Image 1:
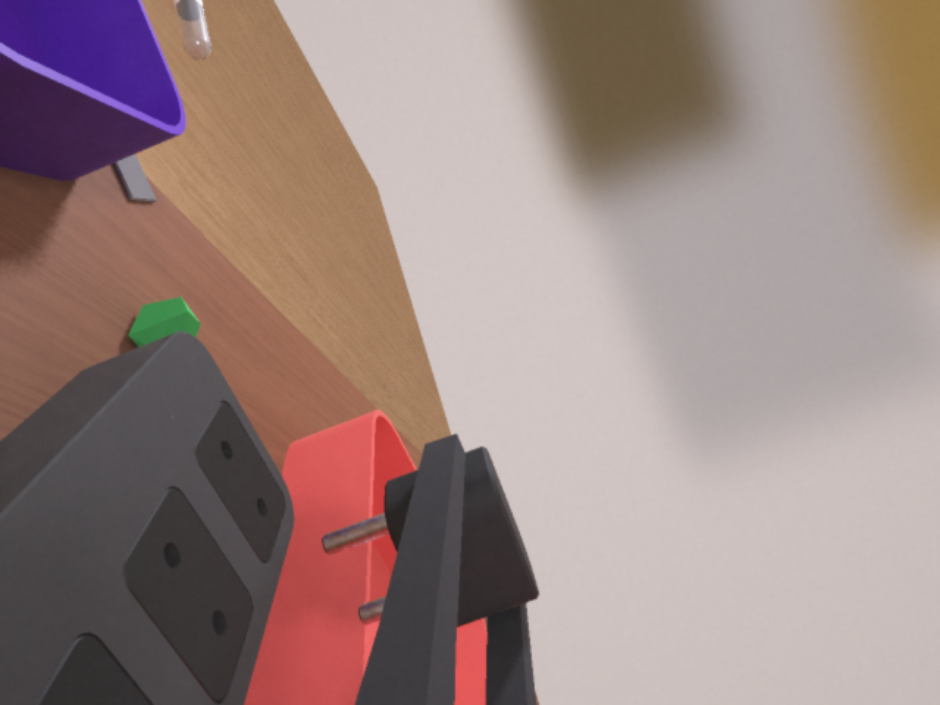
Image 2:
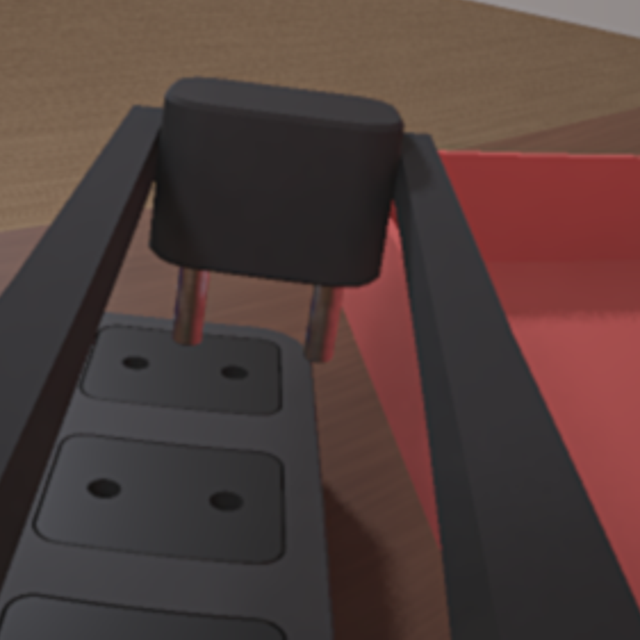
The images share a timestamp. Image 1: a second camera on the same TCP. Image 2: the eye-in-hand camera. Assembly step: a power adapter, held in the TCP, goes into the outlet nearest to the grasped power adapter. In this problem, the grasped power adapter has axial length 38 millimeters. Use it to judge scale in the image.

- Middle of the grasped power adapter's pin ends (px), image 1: (343, 581)
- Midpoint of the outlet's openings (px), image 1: (196, 590)
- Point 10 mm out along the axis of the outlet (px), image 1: (240, 573)
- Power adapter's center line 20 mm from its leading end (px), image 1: (433, 548)
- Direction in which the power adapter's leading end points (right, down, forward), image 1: [-0.94, 0.35, 0.02]
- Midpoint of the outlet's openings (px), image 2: (165, 495)
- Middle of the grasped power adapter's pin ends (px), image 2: (251, 350)
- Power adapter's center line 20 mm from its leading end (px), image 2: (269, 222)
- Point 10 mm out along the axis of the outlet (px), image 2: (168, 444)
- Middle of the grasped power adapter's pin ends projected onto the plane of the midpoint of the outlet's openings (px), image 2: (235, 499)
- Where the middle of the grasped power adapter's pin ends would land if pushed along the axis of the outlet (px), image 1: (224, 624)

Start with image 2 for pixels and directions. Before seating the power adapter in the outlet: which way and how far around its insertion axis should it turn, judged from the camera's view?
counterclockwise 3°

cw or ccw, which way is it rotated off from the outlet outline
cw

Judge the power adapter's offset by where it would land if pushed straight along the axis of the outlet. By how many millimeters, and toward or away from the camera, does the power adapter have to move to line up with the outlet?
0.7 mm toward the camera.

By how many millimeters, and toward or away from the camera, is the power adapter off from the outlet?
0.7 mm away from the camera.

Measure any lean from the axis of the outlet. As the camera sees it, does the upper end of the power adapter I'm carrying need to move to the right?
No

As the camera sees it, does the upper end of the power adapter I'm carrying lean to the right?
Yes
